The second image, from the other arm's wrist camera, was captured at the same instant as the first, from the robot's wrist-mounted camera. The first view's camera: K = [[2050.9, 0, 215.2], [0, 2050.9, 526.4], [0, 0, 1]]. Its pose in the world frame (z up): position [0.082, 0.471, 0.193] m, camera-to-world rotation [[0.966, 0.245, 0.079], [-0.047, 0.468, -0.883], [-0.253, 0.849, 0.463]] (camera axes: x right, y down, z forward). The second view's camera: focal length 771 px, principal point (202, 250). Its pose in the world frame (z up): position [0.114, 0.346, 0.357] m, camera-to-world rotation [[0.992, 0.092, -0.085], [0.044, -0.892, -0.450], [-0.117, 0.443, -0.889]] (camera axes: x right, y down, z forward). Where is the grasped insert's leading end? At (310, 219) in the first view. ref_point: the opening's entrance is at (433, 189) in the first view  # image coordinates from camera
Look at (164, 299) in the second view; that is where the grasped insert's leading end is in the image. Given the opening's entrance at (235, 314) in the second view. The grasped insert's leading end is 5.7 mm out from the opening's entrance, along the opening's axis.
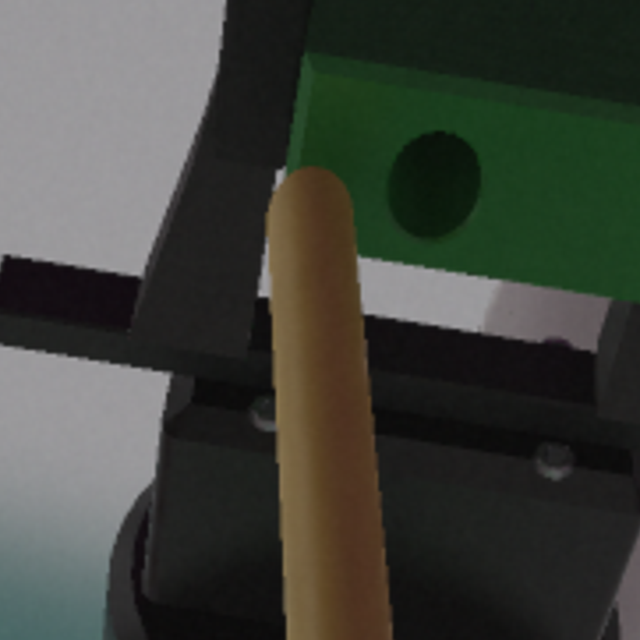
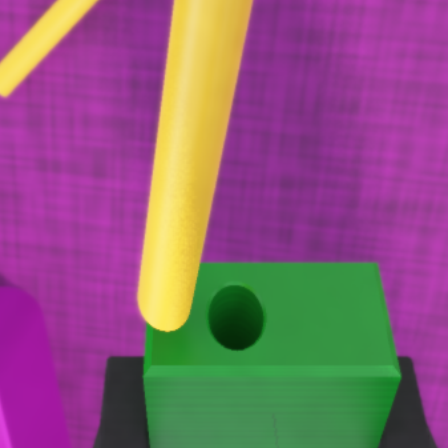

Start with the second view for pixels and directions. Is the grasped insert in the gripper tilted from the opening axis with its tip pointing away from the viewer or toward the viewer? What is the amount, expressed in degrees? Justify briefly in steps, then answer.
If it were straight, the grasped insert would be seen about 39° from end-on
It's seen about 42° from end-on
Its rear end leans 42 - 39 = 3° away from the viewer, so its tip points toward the viewer
=> 3° toward
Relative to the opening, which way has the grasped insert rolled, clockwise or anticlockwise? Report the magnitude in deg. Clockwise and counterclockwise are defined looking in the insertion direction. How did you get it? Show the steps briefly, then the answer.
Across its tip, its midline runs from (137, 298) to (190, 299)
Matched to the opening, that would run from (137, 296) to (190, 301)
So it's rolled about 6° anticlockwise
=> 6° anticlockwise
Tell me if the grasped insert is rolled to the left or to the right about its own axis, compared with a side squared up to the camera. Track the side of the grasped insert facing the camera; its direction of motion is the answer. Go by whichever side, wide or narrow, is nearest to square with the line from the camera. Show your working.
Across its tip, its midline runs from (137, 298) to (190, 299)
Square to the camera, that would run from (138, 295) to (190, 303)
So it's rolled about 11° to the right
=> right
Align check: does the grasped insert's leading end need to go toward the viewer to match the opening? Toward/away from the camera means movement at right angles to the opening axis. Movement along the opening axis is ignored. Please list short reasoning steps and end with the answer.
The second view: tip at (164, 299), opening at (235, 314)
The first view: tip at (310, 219), opening at (433, 189)
Let g be the gap along the axis, d the offset away from the second view's camera, and s the offset to the right in the second view
s ≈ -11.2 mm
In the second view it looks 1.8 mm out along the axis: 0.62 g + 0.79 d + 0.06 s = 1.8
In the first view it looks 3.8 mm out along the axis: 0.62 g - 0.78 d + 0.08 s = 3.8
Solving: g = 5.8 mm, d = -1.4 mm
=> no
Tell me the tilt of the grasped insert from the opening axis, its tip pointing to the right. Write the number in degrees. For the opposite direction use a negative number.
-8
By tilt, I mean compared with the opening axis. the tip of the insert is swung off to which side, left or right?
left
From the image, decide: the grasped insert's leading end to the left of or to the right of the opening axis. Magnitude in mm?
11.2 mm left
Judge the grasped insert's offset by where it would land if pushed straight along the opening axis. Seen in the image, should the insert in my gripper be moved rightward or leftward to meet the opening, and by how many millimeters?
Rightward, 11.2 mm
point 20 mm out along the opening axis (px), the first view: (419, 329)
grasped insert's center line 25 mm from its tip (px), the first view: (322, 400)
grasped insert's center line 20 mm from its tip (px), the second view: (180, 201)
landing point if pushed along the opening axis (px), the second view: (165, 322)
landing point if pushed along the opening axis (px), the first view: (316, 182)
